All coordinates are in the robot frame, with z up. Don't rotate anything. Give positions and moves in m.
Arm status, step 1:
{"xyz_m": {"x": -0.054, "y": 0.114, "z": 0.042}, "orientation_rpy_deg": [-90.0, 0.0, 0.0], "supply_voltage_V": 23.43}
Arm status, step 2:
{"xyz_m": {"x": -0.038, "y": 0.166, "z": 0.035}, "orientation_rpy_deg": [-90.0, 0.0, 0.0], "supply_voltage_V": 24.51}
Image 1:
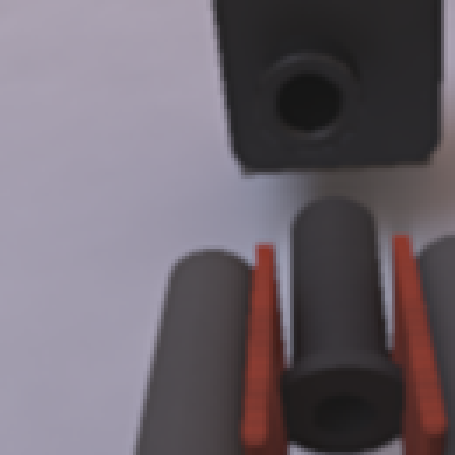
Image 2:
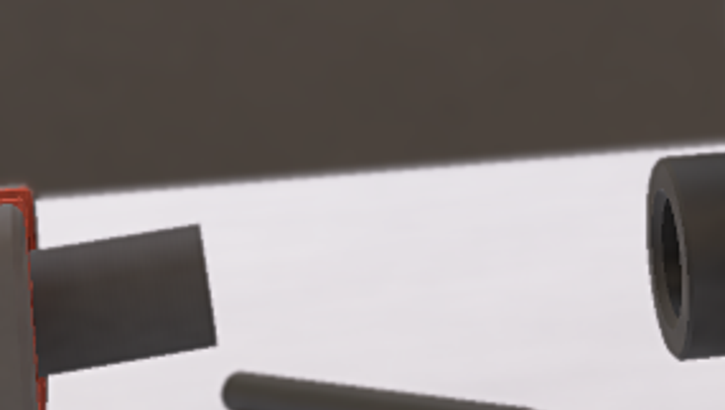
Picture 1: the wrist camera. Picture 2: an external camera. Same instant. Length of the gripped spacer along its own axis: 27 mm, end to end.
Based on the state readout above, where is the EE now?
{"x": -0.038, "y": 0.166, "z": 0.035}
